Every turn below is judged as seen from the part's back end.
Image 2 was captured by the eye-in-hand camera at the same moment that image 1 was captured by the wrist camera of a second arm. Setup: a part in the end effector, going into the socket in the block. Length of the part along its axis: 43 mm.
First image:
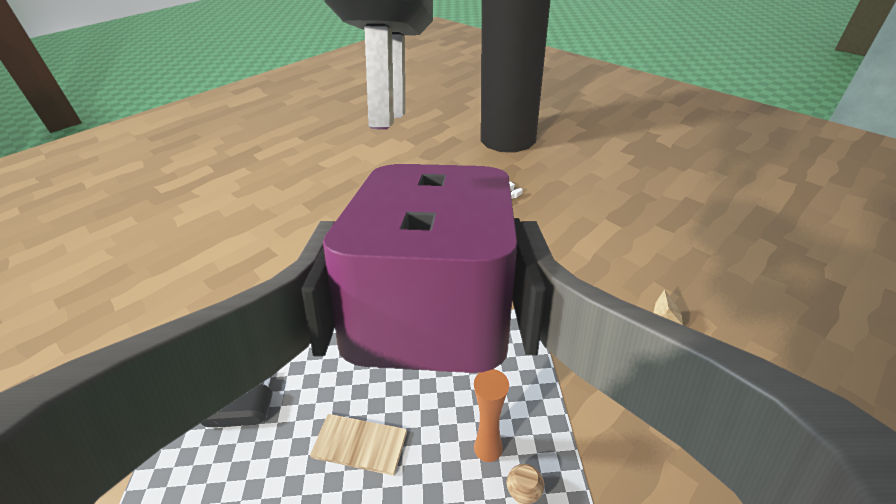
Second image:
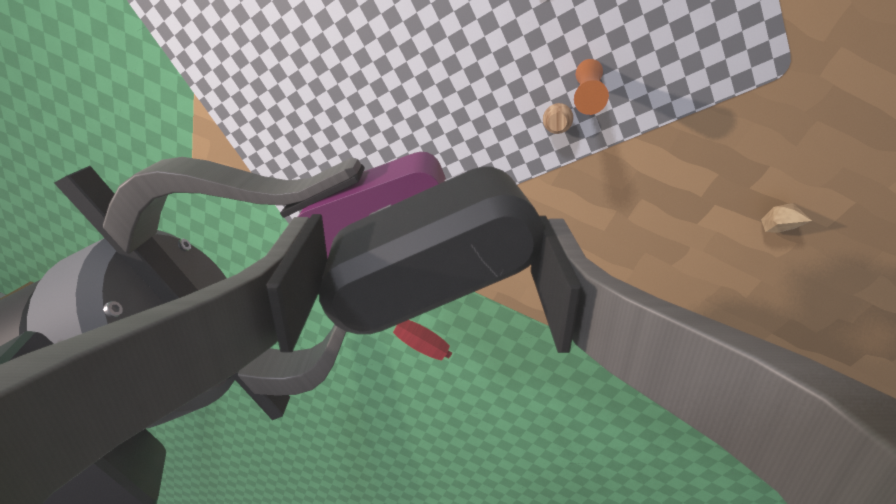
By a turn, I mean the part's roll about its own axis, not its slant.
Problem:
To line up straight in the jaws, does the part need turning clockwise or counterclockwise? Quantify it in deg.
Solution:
Clockwise, 24 deg
